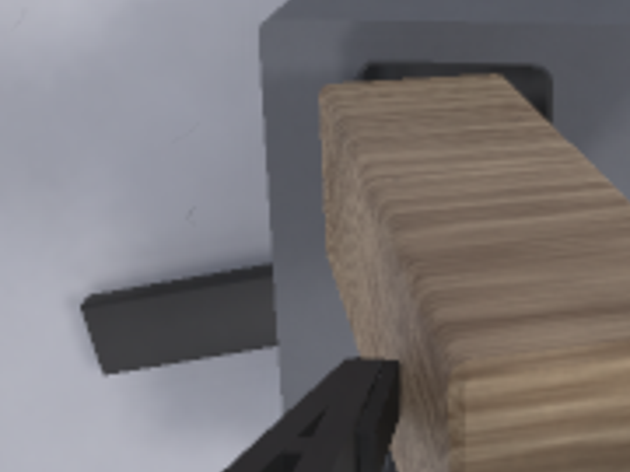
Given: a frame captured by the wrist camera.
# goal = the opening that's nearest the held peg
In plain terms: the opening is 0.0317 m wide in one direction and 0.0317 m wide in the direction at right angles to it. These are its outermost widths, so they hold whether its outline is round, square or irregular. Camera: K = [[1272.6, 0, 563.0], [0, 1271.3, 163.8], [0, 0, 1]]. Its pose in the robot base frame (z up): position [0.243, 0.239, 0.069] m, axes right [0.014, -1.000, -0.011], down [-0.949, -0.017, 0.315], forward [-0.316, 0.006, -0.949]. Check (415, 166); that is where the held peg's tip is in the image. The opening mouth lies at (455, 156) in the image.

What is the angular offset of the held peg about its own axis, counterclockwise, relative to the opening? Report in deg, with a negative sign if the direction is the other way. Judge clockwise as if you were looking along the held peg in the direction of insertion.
0
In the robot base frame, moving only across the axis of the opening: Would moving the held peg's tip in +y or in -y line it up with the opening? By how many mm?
-y, 6 mm
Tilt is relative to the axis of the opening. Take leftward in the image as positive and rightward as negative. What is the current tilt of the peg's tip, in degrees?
16°
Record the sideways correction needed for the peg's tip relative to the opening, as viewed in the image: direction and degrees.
Right, 16°
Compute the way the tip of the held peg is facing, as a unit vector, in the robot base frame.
[0.00, 0.30, -0.95]
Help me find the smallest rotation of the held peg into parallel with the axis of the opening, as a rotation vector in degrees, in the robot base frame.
[-17, 0, 0]
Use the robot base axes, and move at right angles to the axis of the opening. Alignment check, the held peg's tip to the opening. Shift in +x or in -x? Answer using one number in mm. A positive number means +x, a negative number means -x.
0
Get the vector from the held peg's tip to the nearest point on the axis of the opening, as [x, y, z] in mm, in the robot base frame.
[-0.1, -6.1, 0.0]
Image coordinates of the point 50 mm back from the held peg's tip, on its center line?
(484, 281)
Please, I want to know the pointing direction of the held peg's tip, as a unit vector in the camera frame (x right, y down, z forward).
[-0.29, -0.30, 0.91]
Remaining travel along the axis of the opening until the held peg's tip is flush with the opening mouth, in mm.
6 mm
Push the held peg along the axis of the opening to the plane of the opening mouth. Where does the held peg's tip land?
(419, 155)
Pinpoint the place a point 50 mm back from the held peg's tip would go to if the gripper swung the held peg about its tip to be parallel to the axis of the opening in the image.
(368, 288)
